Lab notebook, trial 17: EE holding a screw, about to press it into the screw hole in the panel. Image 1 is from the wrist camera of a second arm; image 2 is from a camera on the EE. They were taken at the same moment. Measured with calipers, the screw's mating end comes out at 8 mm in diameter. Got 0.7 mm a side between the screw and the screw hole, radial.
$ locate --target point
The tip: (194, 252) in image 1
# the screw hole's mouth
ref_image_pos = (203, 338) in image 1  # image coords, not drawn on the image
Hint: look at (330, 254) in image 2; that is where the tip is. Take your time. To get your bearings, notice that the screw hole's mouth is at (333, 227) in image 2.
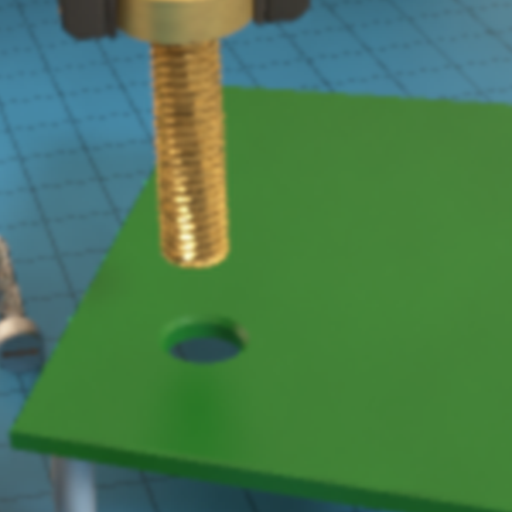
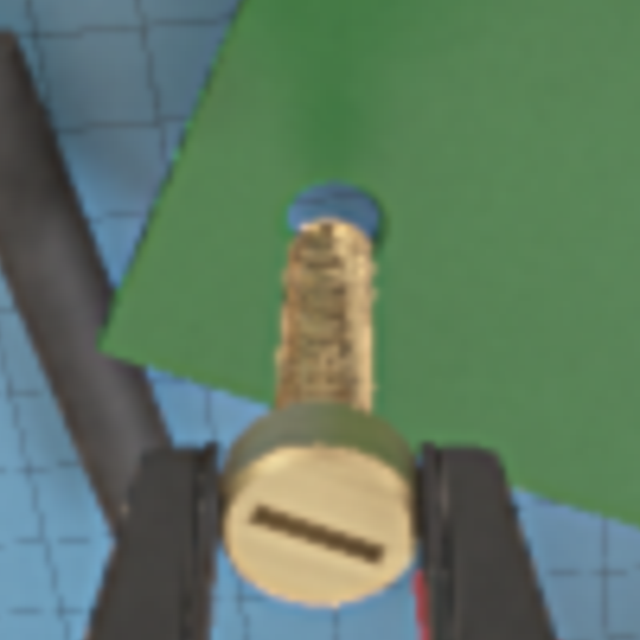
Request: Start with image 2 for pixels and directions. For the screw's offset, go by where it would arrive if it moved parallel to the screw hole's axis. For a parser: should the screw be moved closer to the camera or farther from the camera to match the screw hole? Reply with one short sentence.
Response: It should be moved farther from the camera.
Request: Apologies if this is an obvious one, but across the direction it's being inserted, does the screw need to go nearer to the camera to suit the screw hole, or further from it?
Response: further
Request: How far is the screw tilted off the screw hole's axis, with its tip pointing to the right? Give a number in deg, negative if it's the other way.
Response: 1
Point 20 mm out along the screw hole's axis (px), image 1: (199, 196)
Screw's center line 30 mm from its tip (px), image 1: (184, 27)
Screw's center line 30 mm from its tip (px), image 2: (321, 468)
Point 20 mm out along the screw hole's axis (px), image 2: (332, 348)
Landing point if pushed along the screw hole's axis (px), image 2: (330, 196)
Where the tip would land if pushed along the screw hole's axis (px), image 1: (196, 322)
